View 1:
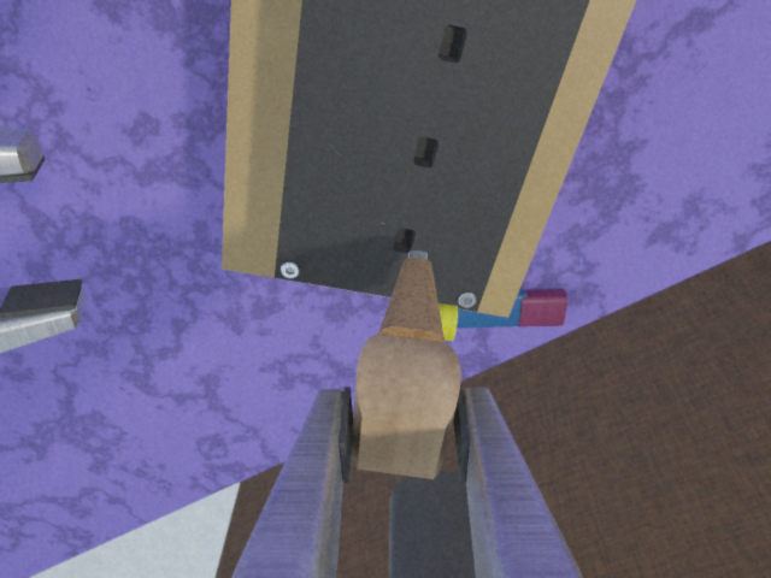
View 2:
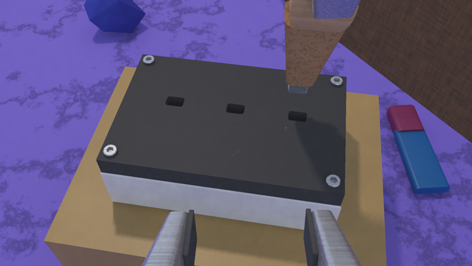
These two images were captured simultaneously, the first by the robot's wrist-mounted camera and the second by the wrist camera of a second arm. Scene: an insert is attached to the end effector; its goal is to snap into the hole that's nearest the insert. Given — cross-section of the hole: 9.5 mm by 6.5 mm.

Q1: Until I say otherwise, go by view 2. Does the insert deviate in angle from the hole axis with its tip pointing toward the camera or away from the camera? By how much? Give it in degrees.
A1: away, 4°
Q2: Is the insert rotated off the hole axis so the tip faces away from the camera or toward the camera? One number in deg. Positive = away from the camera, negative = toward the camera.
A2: 4
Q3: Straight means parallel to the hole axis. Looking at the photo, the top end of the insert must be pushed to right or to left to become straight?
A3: left
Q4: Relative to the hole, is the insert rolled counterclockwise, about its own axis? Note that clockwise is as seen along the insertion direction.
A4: yes
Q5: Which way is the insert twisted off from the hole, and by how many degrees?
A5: Counterclockwise, 6°
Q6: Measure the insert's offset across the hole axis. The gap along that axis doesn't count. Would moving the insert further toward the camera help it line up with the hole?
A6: Yes
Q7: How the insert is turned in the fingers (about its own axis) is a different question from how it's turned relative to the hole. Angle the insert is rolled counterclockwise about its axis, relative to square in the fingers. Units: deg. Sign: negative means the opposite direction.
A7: -7
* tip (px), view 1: (417, 262)
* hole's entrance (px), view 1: (404, 240)
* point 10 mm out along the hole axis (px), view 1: (404, 255)
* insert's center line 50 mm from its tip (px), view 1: (406, 375)
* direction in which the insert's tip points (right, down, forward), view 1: [0.10, -0.61, 0.79]
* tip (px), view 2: (297, 88)
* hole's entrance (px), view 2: (297, 116)
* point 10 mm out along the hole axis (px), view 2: (299, 103)
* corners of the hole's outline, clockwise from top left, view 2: (288, 110), (307, 112), (306, 122), (287, 119)
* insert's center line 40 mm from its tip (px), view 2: (312, 27)
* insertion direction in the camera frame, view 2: [0.00, 0.63, 0.78]
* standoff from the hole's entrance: 16.1 mm
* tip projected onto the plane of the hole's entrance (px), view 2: (293, 110)
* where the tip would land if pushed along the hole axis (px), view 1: (415, 237)
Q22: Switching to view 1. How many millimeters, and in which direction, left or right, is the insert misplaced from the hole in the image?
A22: 4.0 mm, right
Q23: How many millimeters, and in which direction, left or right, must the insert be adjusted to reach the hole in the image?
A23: 4.0 mm, left
